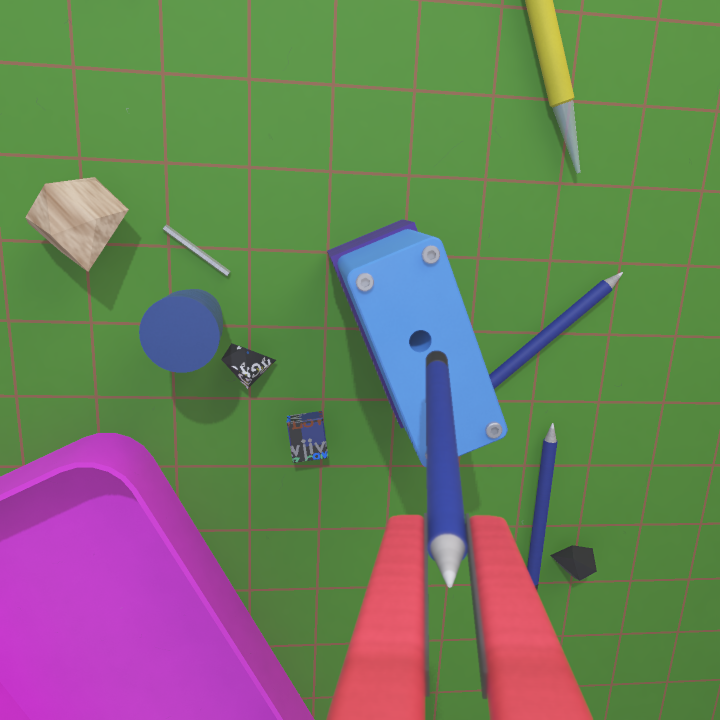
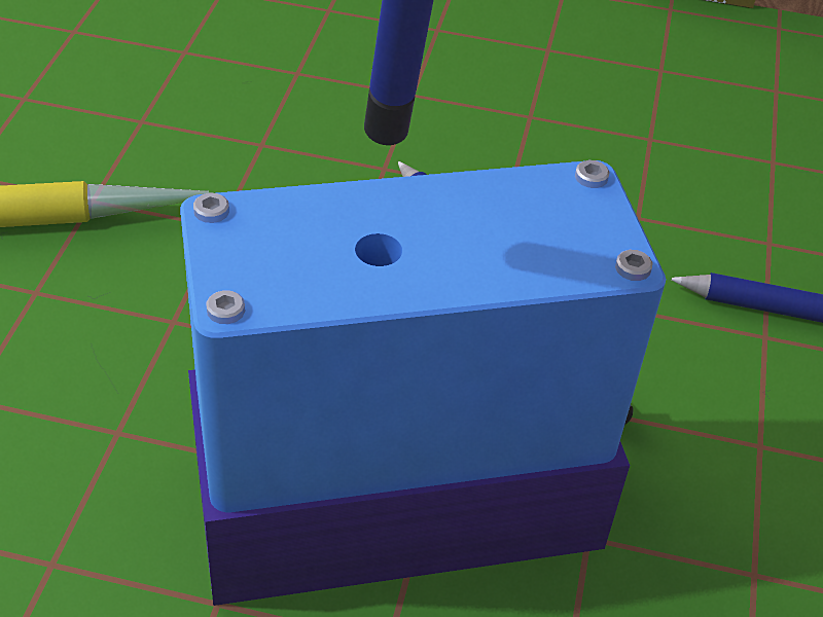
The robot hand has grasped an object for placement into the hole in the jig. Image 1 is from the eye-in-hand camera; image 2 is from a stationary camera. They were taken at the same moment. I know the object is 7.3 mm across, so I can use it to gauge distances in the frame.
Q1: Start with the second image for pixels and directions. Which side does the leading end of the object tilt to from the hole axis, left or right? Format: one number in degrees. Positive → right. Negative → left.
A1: -4
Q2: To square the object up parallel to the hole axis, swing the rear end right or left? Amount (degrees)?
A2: 4° left
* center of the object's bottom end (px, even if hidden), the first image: [436, 359]
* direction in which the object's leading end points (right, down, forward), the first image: [0.09, -0.36, 0.93]
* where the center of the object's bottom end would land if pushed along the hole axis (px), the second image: [378, 249]
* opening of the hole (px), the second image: [378, 249]
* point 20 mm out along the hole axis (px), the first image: [432, 354]
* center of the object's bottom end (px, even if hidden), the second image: [385, 131]
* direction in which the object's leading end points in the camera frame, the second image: [-0.12, 0.52, 0.84]
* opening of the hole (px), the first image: [420, 341]
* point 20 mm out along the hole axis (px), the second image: [383, 162]
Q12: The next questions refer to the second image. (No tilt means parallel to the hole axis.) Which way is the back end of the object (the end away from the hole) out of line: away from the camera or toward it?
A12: Toward it
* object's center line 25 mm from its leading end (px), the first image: [438, 390]
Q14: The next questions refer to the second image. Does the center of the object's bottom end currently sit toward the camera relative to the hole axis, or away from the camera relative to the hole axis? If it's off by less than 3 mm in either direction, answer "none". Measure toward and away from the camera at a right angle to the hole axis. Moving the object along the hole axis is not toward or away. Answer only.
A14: none
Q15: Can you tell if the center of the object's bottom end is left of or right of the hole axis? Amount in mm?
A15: 0.0 mm
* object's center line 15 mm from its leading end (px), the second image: [396, 68]
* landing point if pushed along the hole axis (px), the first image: [420, 341]
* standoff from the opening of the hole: 26.5 mm
